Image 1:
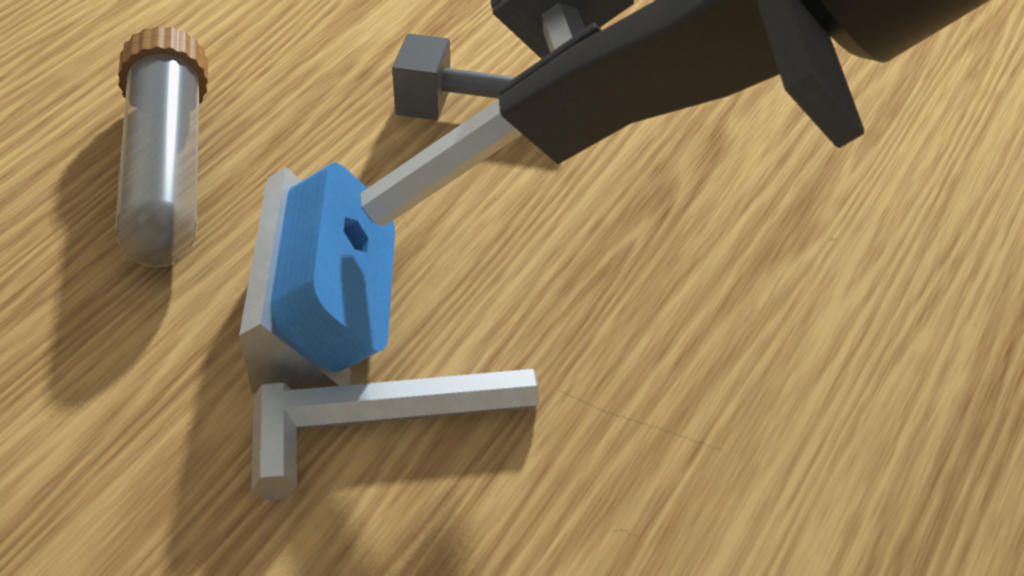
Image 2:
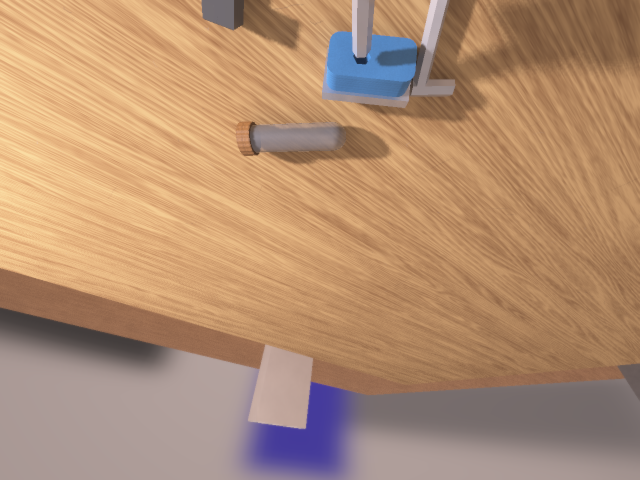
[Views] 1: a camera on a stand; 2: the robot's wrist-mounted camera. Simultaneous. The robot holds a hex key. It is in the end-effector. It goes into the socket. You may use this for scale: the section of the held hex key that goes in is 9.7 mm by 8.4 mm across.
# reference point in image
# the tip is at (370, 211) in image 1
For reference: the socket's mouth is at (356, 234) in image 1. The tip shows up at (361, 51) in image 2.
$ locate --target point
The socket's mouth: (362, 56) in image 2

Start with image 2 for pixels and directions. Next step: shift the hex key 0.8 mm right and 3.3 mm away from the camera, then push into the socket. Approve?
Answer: Not yet. Swing the hex key's tail end 8° right, pivoting on its tip. Roll it 4° clockwise, as seen from its tail end. Then make that move, and push it straight in.
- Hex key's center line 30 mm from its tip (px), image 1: (471, 143)
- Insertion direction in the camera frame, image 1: [-0.82, 0.41, 0.40]
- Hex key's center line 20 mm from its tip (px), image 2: (362, 12)
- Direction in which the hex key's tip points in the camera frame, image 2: [0.14, 0.09, 0.99]
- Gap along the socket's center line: 7.0 mm
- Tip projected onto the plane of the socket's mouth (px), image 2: (359, 61)
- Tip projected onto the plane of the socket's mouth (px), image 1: (347, 223)

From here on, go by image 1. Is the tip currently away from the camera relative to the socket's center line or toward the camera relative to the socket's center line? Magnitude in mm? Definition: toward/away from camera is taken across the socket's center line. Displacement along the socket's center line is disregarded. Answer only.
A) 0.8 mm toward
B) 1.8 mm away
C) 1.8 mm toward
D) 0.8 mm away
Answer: A

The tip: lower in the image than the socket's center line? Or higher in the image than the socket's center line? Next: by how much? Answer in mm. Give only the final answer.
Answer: Higher, 3.3 mm

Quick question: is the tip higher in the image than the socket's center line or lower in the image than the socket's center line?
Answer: Higher
